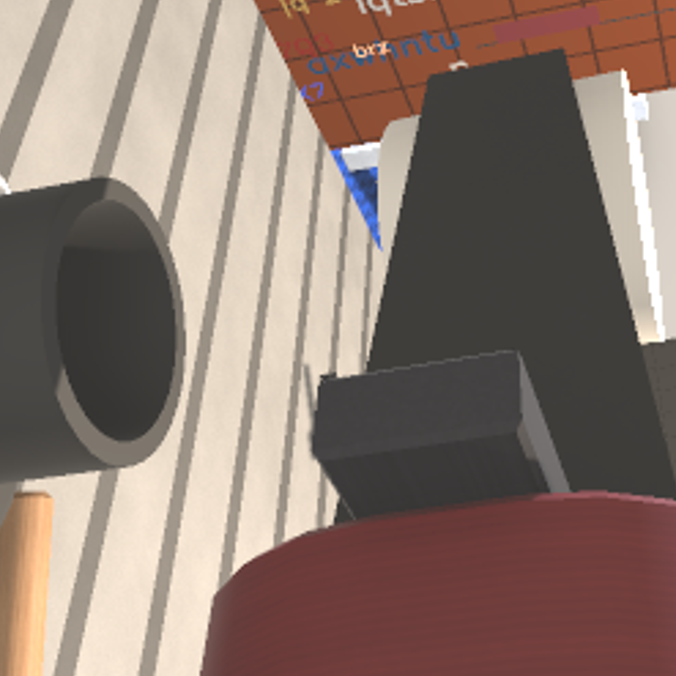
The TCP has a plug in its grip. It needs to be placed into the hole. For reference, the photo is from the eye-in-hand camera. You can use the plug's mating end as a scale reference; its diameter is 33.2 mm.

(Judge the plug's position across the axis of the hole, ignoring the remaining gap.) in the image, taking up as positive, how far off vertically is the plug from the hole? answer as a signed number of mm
+5.1 mm

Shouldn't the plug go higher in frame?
No

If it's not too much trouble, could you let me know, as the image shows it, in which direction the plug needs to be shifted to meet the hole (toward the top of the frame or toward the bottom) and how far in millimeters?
Toward the bottom of the frame, 5.1 mm

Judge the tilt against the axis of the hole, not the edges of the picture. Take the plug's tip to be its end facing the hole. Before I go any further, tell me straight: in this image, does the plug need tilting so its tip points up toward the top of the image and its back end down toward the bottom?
No

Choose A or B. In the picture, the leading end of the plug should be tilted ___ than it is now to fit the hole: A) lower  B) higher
A
